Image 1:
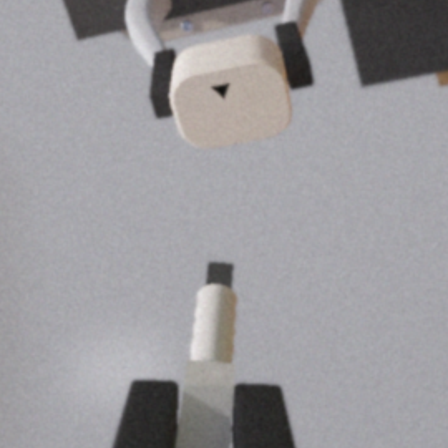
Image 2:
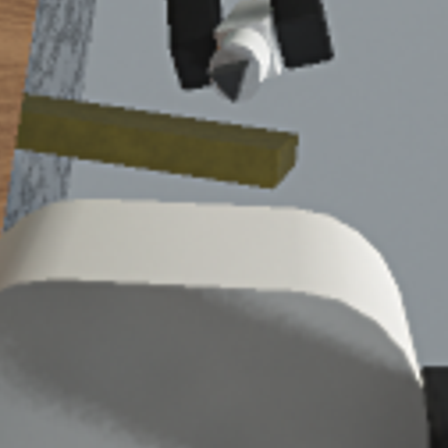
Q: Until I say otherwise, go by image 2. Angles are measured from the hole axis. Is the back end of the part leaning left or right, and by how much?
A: Right, 4.9°
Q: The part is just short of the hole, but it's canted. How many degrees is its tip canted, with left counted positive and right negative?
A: +4.9°
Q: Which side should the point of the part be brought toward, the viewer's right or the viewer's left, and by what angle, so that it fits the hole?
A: The viewer's right, 4.9°
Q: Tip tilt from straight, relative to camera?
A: 2.2° toward the camera.
